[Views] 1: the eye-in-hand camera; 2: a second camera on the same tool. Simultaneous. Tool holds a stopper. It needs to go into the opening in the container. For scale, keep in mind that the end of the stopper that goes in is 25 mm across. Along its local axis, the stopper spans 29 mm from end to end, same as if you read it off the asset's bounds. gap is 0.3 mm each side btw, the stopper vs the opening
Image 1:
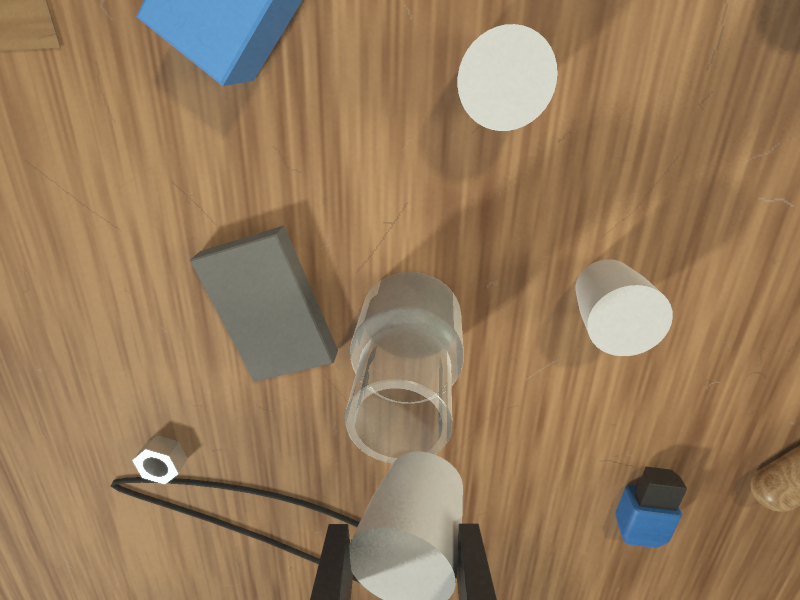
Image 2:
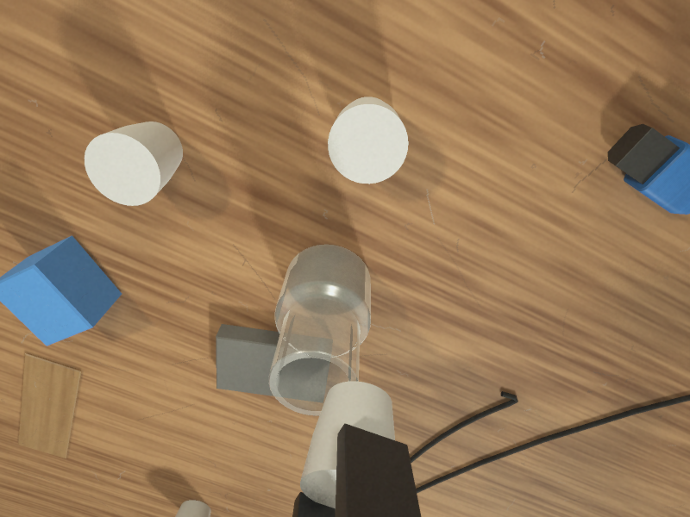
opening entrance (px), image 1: (398, 424)
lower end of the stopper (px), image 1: (426, 481)
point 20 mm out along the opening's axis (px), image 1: (391, 477)
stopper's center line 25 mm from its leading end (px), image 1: (403, 556)
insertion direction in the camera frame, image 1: [0.08, -0.44, 0.89]
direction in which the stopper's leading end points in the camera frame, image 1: [0.27, -0.41, 0.87]
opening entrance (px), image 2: (313, 385)
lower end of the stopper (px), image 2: (359, 400)
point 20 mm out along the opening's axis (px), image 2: (306, 435)
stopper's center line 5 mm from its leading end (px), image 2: (357, 414)
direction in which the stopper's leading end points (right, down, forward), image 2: [0.15, -0.62, 0.77]
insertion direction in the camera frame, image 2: [0.05, -0.50, 0.87]
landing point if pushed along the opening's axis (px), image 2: (359, 383)
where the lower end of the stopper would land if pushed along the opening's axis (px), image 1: (426, 461)
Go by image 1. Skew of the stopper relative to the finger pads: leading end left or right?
right
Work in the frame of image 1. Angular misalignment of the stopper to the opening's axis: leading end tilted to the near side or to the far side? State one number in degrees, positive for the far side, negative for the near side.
0
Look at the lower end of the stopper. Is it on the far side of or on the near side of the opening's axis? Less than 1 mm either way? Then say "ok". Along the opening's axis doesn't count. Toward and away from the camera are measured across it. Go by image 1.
far side
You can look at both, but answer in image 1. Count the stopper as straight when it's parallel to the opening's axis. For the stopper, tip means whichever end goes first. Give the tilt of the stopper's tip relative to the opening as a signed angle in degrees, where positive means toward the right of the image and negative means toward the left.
+11°
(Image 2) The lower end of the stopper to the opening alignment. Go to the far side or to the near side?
far side
